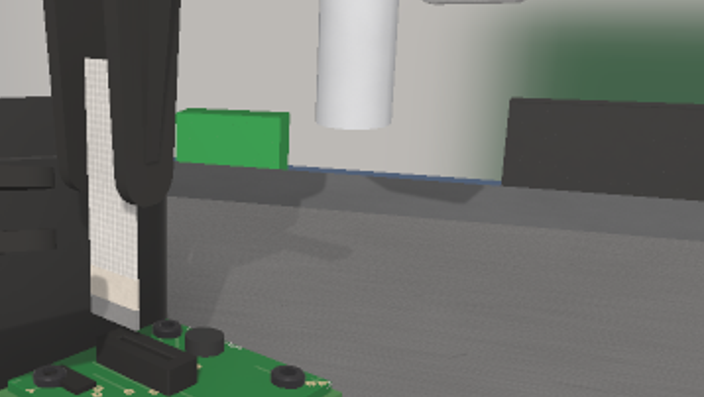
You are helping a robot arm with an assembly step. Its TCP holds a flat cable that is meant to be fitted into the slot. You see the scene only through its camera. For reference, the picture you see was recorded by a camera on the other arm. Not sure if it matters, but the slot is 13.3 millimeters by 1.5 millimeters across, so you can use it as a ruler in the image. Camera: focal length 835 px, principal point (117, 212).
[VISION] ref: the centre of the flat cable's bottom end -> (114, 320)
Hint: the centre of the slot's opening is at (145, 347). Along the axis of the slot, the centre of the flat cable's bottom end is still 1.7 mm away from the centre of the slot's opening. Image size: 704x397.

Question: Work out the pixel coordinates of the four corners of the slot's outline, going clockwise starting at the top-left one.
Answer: (117, 337), (123, 335), (174, 357), (168, 359)

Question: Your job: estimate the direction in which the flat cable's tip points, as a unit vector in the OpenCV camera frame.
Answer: [0.02, 0.96, 0.27]

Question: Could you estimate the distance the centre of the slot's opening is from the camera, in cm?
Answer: 15.4 cm

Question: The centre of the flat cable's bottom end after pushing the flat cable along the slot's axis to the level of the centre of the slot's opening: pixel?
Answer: (114, 328)

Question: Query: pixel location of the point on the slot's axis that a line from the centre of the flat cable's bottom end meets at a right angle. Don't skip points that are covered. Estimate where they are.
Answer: (144, 338)

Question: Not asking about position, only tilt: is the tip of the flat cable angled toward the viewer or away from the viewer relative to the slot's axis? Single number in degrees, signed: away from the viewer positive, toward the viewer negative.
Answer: 0

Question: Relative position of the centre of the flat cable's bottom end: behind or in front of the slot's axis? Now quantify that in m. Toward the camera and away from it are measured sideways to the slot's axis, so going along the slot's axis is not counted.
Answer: 0.009 m behind

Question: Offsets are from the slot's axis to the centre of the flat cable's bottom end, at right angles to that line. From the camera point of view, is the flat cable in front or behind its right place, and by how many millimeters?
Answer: Behind, 9 mm
